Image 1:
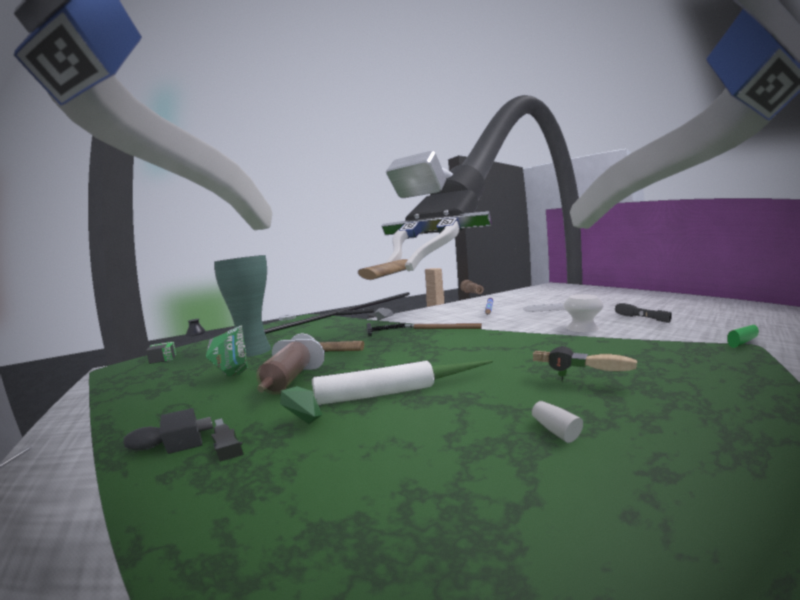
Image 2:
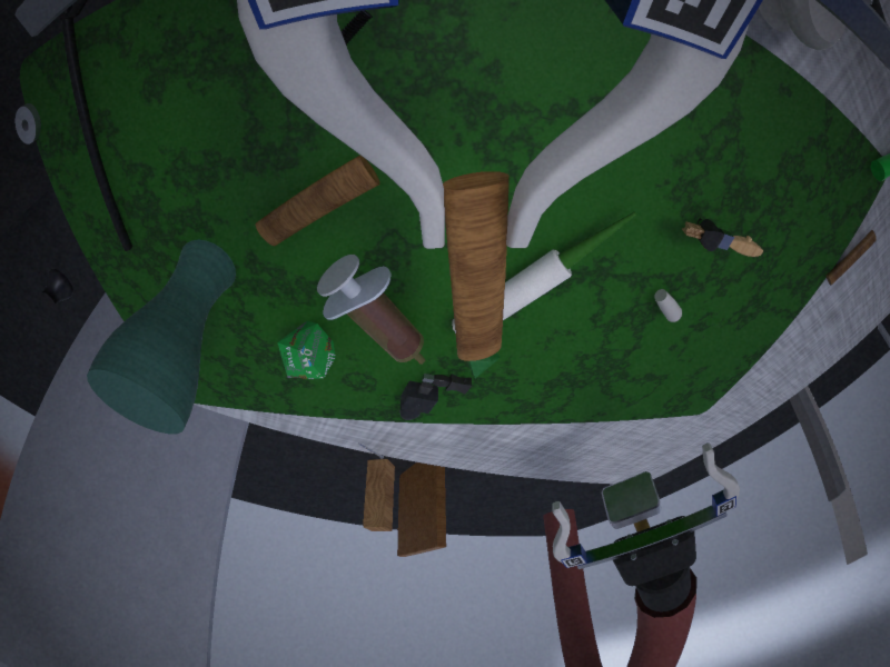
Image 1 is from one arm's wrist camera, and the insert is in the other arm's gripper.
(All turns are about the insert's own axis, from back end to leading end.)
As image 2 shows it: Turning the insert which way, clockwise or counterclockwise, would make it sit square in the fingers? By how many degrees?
Clockwise, 16°

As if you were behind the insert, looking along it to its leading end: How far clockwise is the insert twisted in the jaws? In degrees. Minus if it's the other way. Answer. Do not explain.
-16

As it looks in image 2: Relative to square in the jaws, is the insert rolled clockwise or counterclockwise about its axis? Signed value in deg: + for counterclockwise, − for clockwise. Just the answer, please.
16

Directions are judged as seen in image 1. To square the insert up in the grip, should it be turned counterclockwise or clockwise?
Counterclockwise
